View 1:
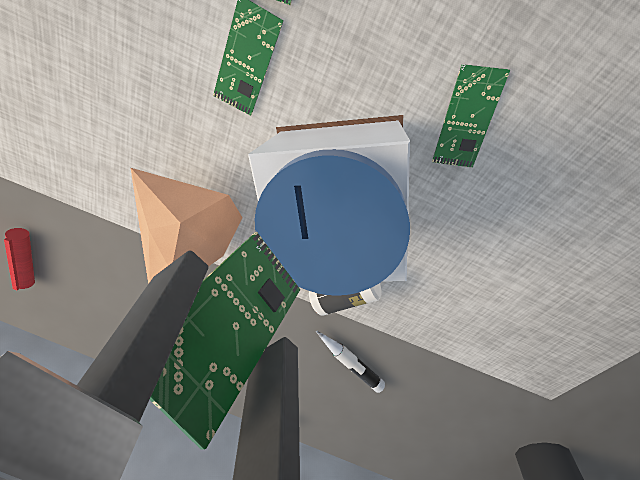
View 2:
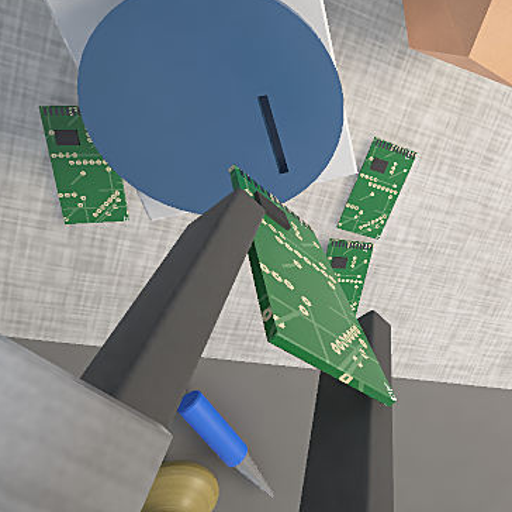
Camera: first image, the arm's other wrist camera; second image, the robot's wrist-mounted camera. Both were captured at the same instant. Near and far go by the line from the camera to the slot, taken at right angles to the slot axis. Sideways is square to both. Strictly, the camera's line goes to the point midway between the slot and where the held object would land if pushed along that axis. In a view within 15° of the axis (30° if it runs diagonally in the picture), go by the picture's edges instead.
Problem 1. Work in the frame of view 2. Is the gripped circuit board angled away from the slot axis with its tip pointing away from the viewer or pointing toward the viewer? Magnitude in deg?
Away, 2°
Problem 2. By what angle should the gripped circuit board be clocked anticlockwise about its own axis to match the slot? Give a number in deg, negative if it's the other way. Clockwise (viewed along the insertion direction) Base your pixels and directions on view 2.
-29
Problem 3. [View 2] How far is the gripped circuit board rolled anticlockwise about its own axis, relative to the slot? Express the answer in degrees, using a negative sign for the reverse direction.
29
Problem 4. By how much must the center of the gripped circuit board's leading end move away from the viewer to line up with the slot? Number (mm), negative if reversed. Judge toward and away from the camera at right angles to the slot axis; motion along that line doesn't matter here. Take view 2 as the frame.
-0.5
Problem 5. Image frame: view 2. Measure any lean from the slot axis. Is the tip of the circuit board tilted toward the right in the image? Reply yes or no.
no
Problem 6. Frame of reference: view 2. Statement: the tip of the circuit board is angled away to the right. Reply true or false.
false
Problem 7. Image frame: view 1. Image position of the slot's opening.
(301,213)
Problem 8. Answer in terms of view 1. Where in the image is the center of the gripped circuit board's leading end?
(277,261)
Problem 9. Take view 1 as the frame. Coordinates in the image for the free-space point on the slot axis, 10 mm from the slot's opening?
(297,222)
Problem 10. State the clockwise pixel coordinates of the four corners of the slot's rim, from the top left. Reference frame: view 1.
(294,185), (300,185), (308,239), (302,239)
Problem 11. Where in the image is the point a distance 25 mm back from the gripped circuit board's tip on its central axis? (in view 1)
(240,309)
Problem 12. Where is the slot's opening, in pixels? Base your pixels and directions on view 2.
(273,136)
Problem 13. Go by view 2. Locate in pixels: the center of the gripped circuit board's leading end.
(273,199)
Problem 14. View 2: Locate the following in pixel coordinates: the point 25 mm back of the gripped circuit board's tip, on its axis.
(294,256)
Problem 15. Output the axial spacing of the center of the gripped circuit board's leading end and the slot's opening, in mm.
42.3 mm
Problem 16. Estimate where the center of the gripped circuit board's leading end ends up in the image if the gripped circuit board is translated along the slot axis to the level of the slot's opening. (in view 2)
(273,137)
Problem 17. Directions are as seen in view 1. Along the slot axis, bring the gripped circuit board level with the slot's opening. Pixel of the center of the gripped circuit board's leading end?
(301,212)
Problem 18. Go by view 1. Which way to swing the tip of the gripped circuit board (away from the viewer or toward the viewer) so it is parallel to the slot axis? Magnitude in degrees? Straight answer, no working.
Away, 4°
